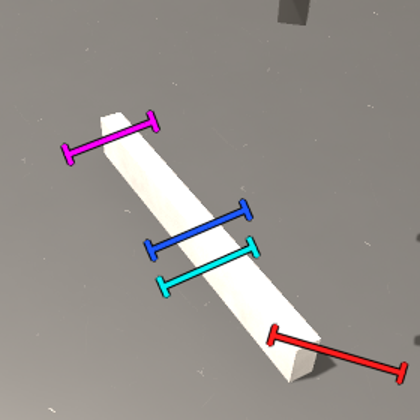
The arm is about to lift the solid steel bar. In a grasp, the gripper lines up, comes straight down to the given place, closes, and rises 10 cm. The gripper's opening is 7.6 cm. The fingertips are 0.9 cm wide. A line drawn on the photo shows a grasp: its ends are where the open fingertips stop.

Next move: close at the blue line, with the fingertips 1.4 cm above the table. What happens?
It's held firmly, and lifts cleanly.
